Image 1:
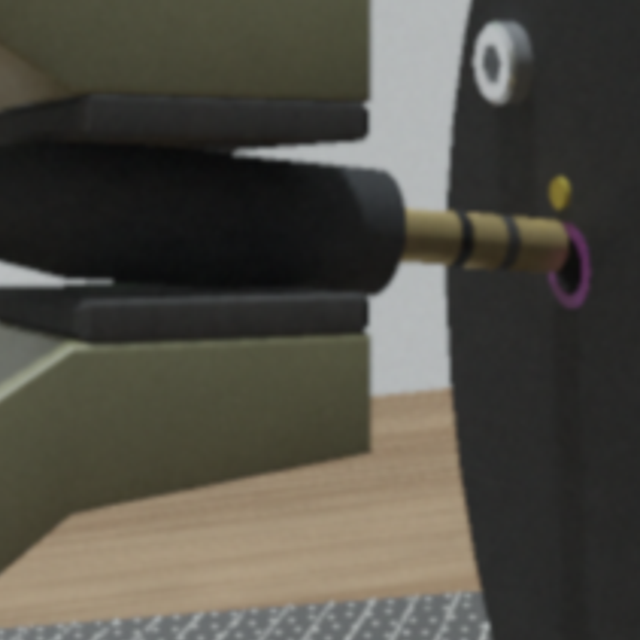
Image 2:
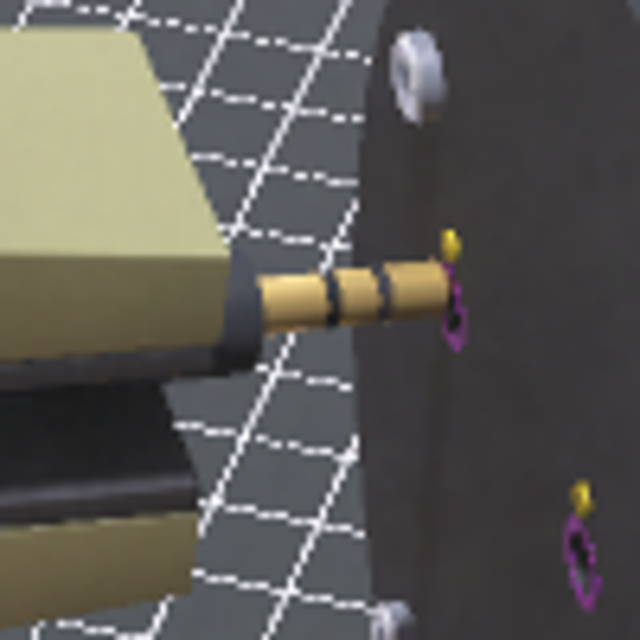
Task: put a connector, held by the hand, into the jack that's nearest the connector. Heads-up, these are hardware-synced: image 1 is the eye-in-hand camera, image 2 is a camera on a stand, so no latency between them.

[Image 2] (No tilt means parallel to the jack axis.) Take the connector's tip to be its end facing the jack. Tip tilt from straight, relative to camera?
11° away from the camera.
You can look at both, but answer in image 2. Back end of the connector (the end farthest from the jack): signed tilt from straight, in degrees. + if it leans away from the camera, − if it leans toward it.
-11°
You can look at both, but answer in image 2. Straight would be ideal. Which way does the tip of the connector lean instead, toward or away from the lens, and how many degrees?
Away from the lens, 11°
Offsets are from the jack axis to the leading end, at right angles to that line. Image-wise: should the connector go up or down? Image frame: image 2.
Down
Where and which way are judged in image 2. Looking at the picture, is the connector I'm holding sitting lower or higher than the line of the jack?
higher
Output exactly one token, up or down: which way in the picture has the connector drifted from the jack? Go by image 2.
up
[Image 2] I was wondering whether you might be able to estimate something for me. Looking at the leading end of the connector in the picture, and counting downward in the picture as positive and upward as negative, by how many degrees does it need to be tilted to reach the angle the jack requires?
-4°
